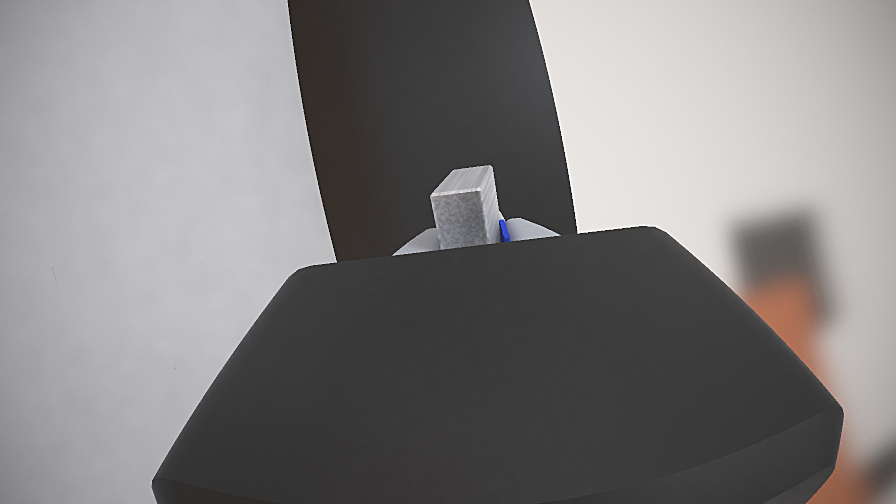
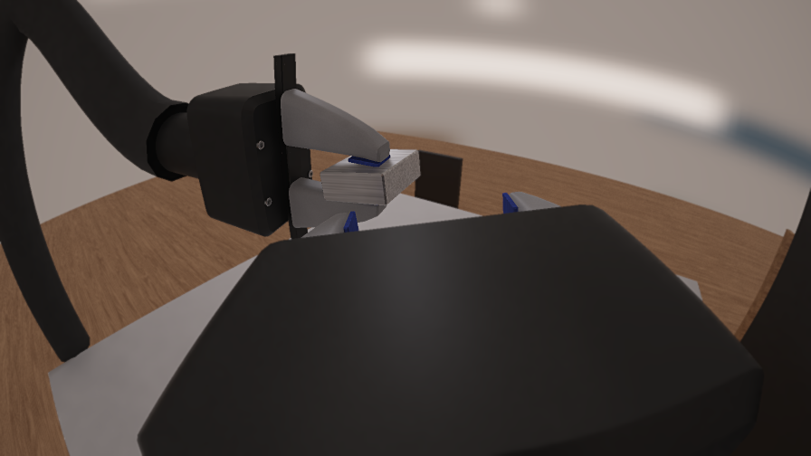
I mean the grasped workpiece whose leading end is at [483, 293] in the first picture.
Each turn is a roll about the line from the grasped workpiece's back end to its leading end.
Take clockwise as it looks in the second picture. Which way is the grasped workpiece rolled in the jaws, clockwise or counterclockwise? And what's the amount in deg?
10° counterclockwise

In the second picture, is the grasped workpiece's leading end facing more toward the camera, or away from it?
Toward

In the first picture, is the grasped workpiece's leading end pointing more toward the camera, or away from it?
Away
